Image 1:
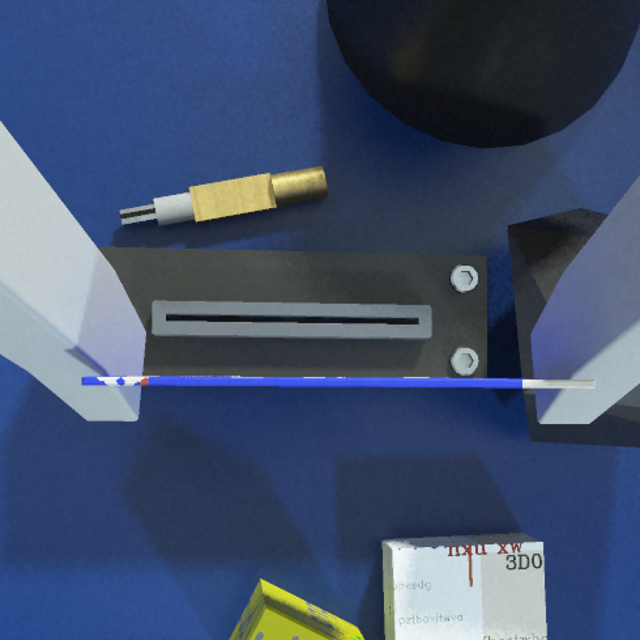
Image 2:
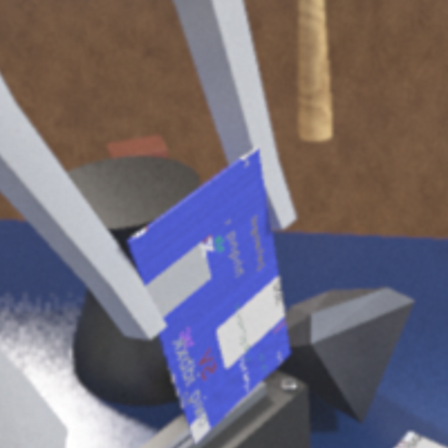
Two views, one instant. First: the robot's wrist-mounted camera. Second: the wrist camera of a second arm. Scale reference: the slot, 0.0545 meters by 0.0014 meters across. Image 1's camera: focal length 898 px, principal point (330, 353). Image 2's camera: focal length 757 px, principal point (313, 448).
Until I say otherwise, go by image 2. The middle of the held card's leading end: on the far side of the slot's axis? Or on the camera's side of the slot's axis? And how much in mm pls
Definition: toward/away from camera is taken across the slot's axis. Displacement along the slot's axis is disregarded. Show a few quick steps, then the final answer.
Tip at (244, 396), slot at (208, 421)
Gap along the axis ≈ 13.4 mm
Pushed straight in, it lands at (247, 423)
Its miss has a component of 7.9 px towards the camera
Scale that way ≈ 1.74 px/mm
Offset = 7.9 / 1.74 = 4.5 mm
=> Camera's side, 4.5 mm

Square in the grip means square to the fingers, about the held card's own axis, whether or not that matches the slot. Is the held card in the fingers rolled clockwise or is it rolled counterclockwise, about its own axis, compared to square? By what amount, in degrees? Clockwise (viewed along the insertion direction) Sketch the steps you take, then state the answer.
Across its tip, its midline runs from (197, 441) to (286, 355)
Square in the fingers, that would run from (197, 441) to (286, 355)
So it's rolled about 0°
=> 0°

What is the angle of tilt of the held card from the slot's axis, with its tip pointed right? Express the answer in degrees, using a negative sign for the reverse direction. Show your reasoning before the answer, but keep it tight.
Tip at (244, 396)
50 mm back along its center line: (219, 291)
If it were straight, that would be at (228, 280)
The difference has a component of 10.8 px left
At about 3.11 px/mm, that's 10.8 / 3.11 = 3.5 mm
Its top leans asin(3.5 / 50) = 4° that way, so its tip points right
=> +4

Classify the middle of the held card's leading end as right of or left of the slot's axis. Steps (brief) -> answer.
Tip at (244, 396), slot at (208, 421)
Gap along the axis ≈ 13.4 mm
Pushed straight in, it lands at (247, 423)
Its miss has a component of 38.3 px right
Scale that way ≈ 2.61 px/mm
Offset = 38.3 / 2.61 = 14.7 mm
=> Right

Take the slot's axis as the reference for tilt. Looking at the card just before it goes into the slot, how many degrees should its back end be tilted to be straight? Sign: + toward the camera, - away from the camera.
-6°

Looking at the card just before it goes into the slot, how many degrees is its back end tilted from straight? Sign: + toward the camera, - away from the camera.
+6°
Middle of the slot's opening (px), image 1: (294, 319)
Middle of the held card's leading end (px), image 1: (337, 379)
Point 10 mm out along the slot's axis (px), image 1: (297, 315)
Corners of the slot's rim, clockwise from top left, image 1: (170, 314), (414, 317), (414, 324), (169, 321)
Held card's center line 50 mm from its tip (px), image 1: (337, 380)
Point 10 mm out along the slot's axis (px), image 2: (204, 401)
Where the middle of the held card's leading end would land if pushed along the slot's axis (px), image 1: (330, 380)
